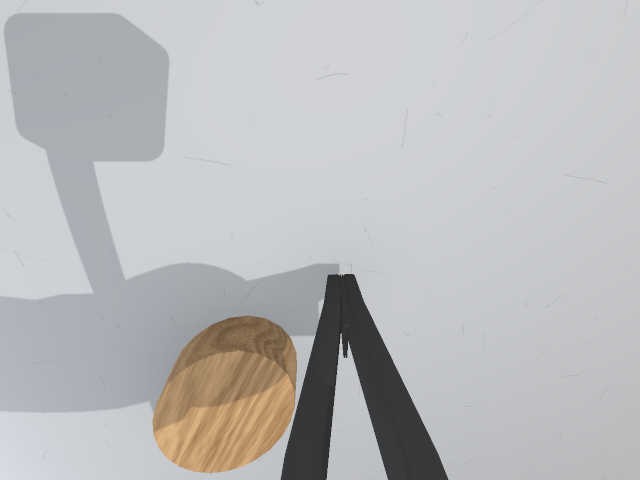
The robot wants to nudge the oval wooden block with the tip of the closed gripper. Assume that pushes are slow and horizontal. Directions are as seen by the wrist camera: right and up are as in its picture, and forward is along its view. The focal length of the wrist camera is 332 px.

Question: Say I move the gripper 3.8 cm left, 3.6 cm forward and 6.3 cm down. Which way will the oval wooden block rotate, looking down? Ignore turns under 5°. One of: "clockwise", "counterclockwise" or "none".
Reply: clockwise
